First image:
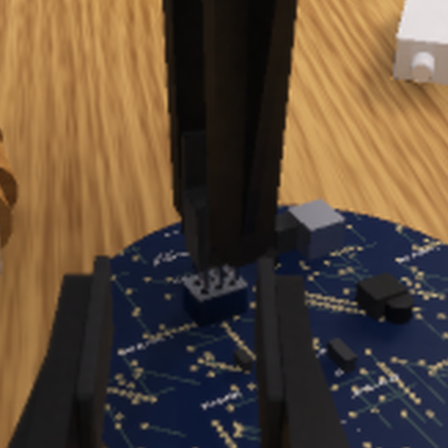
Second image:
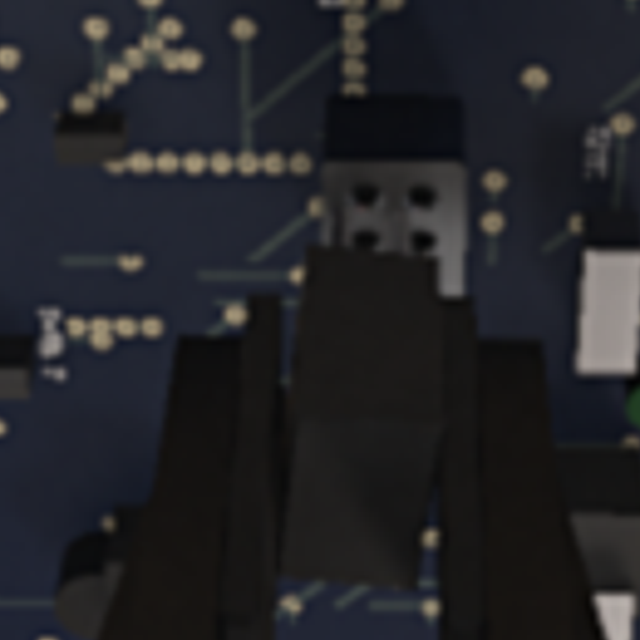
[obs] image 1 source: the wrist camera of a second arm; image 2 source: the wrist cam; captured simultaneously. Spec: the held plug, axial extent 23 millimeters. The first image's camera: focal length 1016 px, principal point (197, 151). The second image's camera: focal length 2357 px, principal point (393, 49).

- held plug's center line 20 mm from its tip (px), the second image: (358, 470)
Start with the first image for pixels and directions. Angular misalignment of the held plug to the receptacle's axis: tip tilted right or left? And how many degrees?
right, 4 degrees
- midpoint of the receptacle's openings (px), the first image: (214, 282)
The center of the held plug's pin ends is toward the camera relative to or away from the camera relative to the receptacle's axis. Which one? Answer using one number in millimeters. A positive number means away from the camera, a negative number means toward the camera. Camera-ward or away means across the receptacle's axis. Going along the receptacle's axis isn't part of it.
-1.6
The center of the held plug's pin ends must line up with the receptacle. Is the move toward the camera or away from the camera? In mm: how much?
away, 1.6 mm
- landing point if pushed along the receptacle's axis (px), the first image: (218, 286)
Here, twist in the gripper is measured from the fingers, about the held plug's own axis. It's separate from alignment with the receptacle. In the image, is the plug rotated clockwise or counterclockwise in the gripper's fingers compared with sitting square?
clockwise
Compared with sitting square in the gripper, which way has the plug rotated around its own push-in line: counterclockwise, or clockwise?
It has rotated clockwise, by 6 degrees.
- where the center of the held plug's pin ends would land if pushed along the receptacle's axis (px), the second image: (364, 242)
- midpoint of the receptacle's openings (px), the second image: (393, 243)
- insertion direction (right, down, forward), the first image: [-0.01, 0.87, 0.49]
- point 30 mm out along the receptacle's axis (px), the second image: (389, 593)
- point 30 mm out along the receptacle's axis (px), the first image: (216, 168)
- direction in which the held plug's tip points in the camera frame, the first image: [0.06, 0.85, 0.52]
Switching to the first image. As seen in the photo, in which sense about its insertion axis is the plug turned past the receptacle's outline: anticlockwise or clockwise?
clockwise
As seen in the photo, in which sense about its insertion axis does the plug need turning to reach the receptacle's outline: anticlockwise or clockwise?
anticlockwise
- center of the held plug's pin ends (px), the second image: (364, 264)
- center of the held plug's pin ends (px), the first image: (218, 278)
